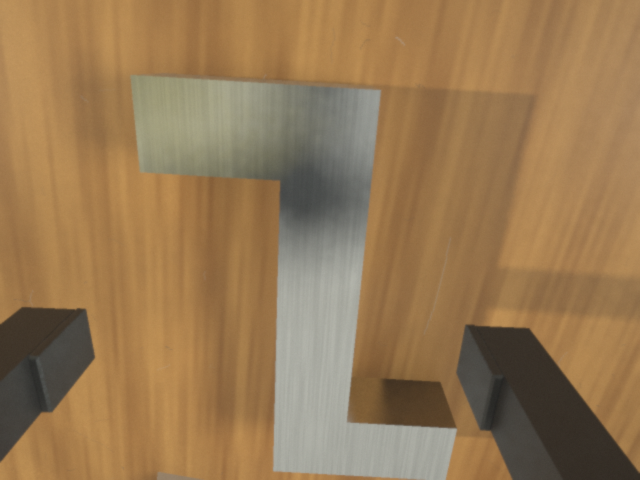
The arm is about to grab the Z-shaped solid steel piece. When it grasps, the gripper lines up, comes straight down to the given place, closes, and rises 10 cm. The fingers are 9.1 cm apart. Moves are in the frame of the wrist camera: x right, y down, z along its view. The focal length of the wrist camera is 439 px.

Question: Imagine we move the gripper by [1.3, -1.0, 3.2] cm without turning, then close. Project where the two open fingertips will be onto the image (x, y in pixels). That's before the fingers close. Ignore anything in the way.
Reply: [185, 279] and [469, 291]

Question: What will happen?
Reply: It's held firmly, and lifts cleanly.
